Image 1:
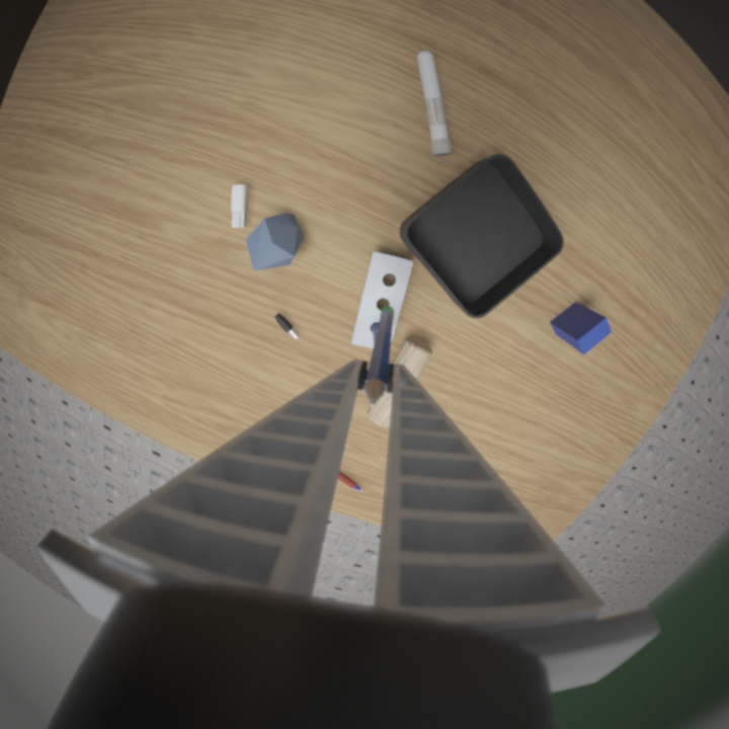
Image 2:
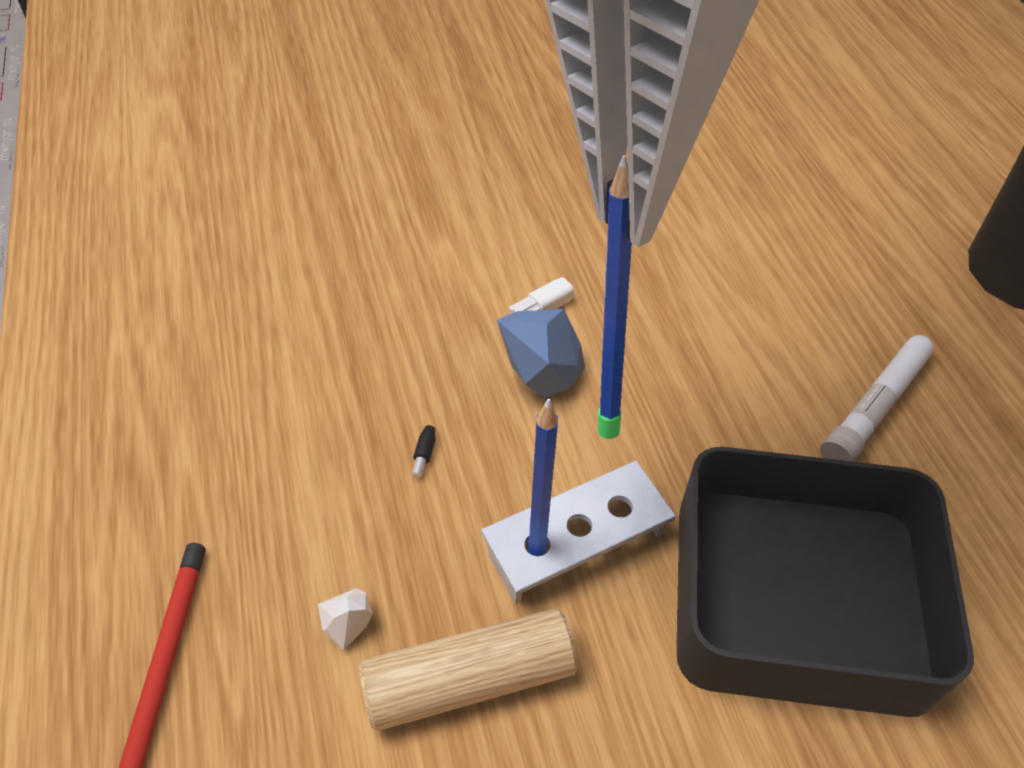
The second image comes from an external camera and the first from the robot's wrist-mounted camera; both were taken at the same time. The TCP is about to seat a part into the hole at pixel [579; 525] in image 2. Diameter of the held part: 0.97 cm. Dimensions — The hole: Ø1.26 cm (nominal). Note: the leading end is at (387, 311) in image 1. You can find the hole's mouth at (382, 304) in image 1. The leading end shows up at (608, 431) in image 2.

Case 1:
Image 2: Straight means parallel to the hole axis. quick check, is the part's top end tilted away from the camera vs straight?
yes
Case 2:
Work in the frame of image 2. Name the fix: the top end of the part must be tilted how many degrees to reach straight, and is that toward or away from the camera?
5 degrees toward the camera
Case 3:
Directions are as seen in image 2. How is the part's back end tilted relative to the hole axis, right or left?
Left
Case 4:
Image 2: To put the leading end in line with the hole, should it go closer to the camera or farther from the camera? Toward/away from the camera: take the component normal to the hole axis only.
Closer
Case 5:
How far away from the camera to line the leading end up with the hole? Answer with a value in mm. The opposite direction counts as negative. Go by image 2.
-9.2
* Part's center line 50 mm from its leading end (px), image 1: (384, 332)
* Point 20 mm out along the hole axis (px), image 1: (384, 310)
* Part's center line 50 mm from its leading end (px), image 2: (613, 349)
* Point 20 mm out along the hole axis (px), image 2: (582, 503)
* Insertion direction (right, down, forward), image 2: [-0.02, 0.61, 0.79]
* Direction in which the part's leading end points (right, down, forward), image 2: [0.04, 0.68, 0.73]
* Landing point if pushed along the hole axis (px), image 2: (595, 511)
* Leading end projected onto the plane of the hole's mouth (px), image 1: (382, 292)
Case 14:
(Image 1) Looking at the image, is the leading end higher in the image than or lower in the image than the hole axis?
Higher
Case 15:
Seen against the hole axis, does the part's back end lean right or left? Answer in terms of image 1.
Left
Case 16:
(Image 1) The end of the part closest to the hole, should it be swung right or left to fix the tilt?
It should be swung left.
